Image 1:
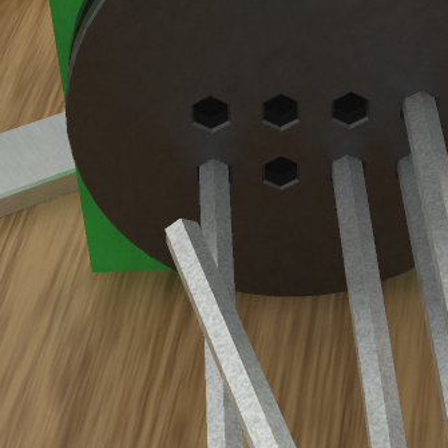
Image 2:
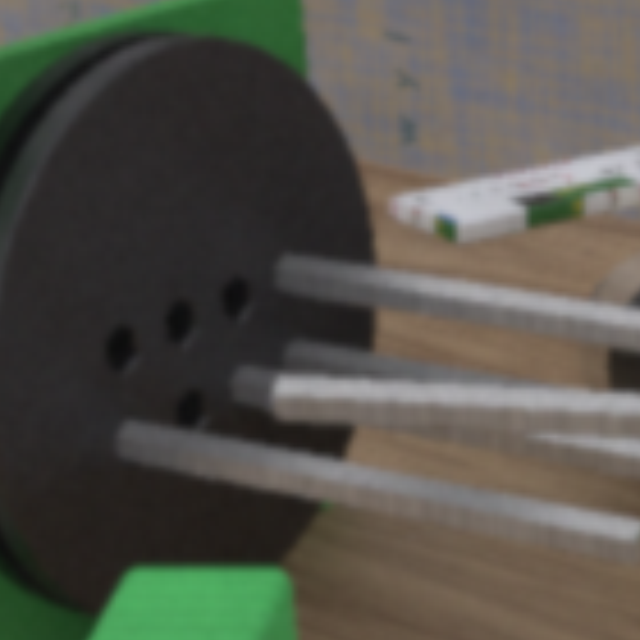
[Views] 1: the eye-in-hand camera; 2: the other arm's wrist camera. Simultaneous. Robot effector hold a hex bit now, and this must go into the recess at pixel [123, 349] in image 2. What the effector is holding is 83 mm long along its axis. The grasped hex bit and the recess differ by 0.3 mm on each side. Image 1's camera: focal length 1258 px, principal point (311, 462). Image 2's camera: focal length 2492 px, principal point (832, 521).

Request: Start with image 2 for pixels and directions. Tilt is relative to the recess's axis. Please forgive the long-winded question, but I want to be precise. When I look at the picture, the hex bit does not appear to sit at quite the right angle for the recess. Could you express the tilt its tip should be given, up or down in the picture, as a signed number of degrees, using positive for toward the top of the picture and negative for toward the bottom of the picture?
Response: +7°

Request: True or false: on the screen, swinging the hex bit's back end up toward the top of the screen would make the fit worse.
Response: True

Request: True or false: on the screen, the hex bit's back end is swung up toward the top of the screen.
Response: True

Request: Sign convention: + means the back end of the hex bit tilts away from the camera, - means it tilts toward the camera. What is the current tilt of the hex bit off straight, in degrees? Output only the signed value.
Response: +13

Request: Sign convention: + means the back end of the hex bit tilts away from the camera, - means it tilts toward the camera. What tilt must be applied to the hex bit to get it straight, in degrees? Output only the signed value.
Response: -13

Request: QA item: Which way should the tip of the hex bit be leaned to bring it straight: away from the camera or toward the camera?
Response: The tip should be leaned 13° away from the camera.

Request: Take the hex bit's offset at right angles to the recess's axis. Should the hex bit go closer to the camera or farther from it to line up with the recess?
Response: Farther

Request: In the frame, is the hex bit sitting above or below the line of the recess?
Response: Below

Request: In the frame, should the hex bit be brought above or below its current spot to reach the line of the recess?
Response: Above
